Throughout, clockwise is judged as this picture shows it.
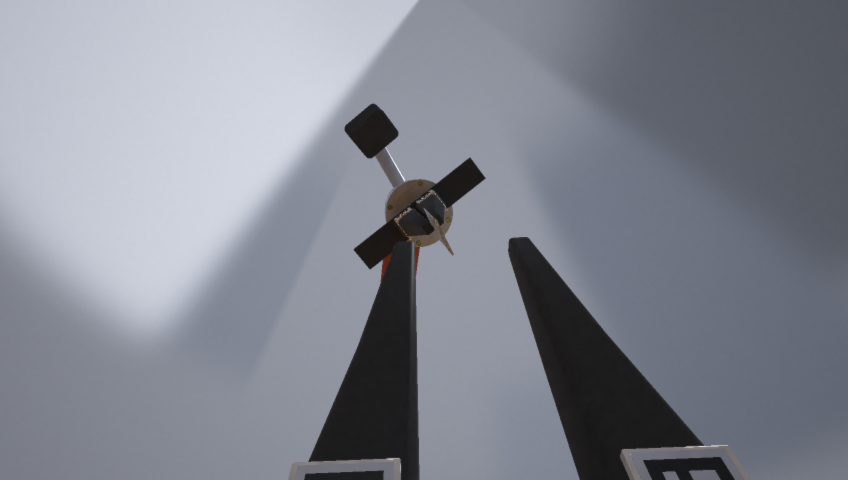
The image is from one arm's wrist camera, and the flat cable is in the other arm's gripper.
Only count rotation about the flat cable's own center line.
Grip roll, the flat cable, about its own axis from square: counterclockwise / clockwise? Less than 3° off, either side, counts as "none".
Clockwise
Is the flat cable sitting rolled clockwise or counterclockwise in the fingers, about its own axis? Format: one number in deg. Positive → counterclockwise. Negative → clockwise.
-10.6
